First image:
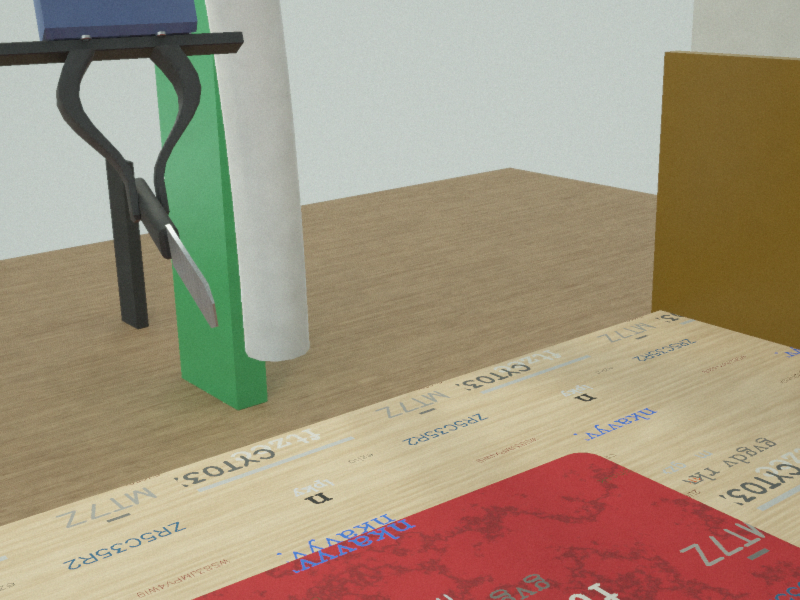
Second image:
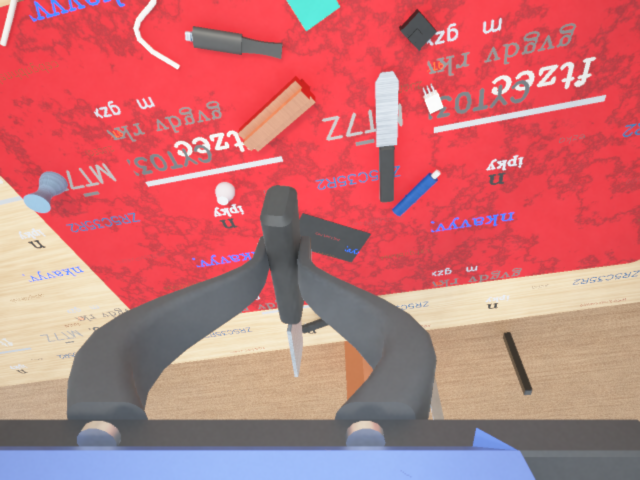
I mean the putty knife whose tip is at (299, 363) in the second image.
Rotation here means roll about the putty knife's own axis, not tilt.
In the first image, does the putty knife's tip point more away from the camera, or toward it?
Toward
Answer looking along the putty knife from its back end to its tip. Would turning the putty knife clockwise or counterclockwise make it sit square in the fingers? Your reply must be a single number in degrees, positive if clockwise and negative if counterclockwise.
-7
